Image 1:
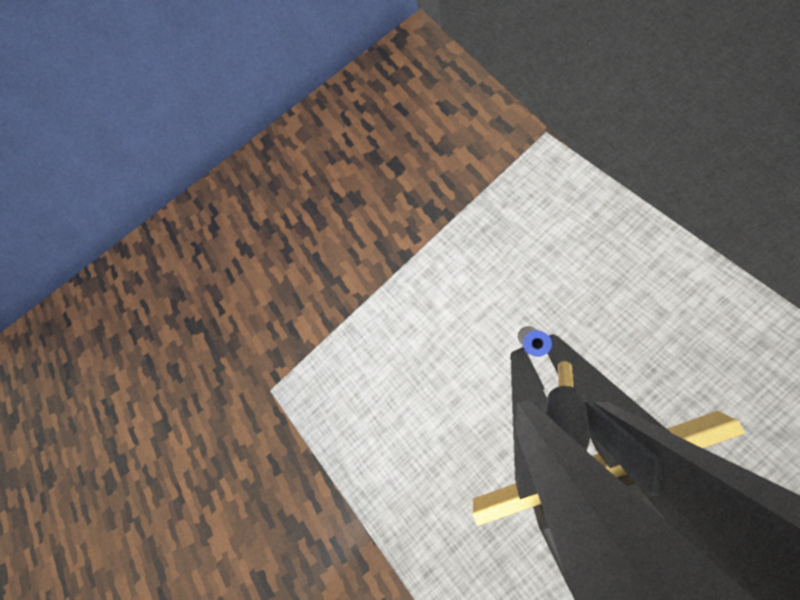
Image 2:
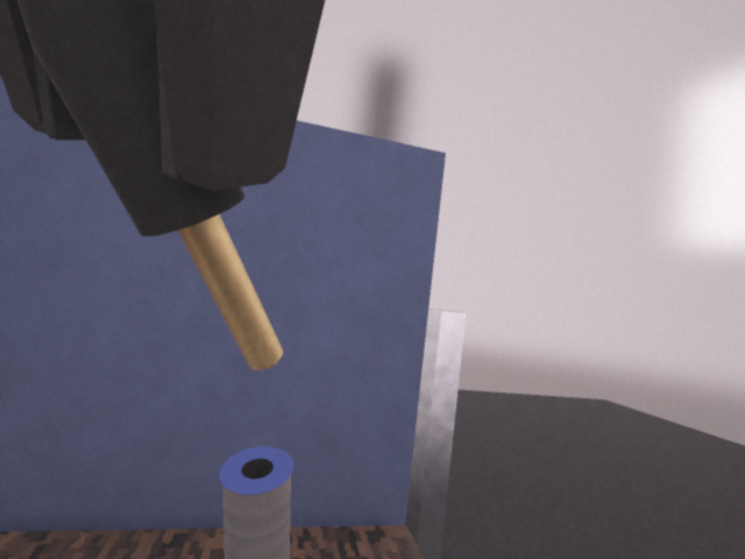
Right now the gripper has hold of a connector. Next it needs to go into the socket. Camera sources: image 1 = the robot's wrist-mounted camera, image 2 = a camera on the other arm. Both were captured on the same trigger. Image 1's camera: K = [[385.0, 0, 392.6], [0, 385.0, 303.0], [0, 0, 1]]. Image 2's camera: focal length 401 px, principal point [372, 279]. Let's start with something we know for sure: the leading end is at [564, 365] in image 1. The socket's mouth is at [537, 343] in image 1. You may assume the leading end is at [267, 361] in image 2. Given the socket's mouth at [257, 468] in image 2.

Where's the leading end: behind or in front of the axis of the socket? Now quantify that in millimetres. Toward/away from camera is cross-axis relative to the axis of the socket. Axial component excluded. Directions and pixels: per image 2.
6.8 mm in front
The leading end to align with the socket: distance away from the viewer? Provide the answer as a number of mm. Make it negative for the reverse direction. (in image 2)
6.8
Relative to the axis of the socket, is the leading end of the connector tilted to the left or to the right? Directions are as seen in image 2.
Right
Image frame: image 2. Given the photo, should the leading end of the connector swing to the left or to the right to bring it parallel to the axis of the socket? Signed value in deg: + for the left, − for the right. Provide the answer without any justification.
22
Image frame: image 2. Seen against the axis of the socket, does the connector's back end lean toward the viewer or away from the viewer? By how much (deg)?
11° toward
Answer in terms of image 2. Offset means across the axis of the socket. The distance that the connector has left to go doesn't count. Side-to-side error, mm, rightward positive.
1.3 mm
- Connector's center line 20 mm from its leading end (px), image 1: [566, 404]
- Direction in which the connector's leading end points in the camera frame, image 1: [0.35, -0.39, 0.85]
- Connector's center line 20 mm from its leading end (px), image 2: [184, 192]
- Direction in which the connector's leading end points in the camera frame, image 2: [0.26, 0.85, 0.45]
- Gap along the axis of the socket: 18.7 mm
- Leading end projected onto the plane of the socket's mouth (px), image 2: [267, 504]
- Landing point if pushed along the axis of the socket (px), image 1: [552, 356]
